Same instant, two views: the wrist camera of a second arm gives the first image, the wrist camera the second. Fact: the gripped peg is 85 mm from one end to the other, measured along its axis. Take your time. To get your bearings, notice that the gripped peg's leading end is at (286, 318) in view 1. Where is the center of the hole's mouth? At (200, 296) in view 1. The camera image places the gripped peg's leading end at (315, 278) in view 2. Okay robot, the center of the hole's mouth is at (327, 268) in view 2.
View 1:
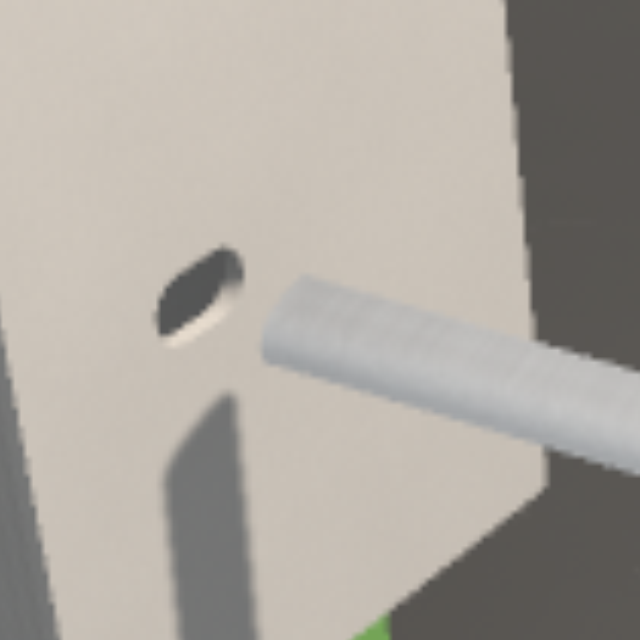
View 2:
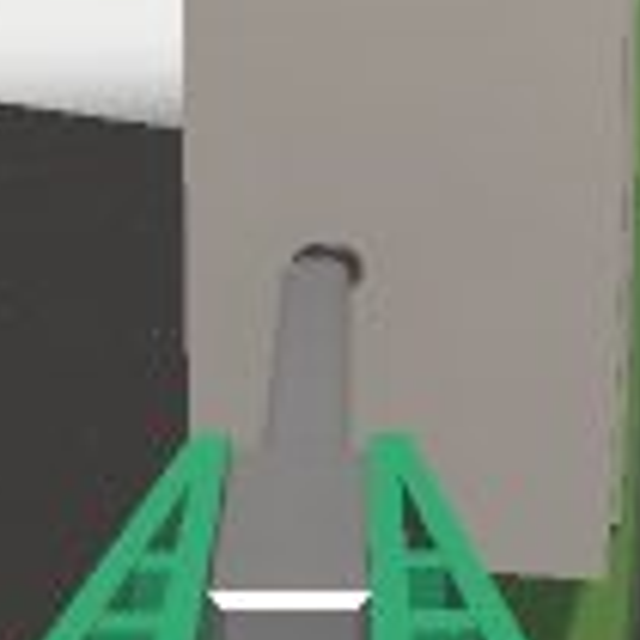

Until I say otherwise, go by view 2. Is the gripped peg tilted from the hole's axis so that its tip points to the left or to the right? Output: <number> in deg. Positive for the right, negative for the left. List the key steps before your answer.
Tip at (315, 278)
50 mm back along its center line: (304, 458)
If it were straight, that would be at (171, 390)
The difference has a component of 127.5 px to the right
At about 10.4 px/mm, that's 127.5 / 10.4 = 12.3 mm
Its rear end leans asin(12.3 / 50) = 14° that way, so its tip points to the left
=> -14

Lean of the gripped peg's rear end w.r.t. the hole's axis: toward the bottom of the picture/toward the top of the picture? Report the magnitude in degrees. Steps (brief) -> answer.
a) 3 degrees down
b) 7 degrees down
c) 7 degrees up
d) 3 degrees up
Tip at (315, 278)
50 mm back along its center line: (304, 458)
If it were straight, that would be at (171, 390)
The difference has a component of 61.5 px toward the bottom of the picture
At about 10.32 px/mm, that's 61.5 / 10.32 = 6.0 mm
Its rear end leans asin(6.0 / 50) = 7° that way, so its tip points toward the top of the picture
=> b
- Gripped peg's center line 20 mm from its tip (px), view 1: (538, 393)
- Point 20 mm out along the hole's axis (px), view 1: (408, 376)
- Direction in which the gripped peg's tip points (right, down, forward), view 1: [-0.93, -0.28, 0.25]
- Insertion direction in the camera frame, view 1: [-0.81, -0.31, 0.50]
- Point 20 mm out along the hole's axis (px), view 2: (282, 303)
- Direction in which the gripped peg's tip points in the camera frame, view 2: [0.06, -0.28, 0.96]
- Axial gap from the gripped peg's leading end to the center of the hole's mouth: 8.0 mm
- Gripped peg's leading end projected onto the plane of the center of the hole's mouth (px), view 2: (332, 265)
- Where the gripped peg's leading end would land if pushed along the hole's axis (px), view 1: (205, 287)
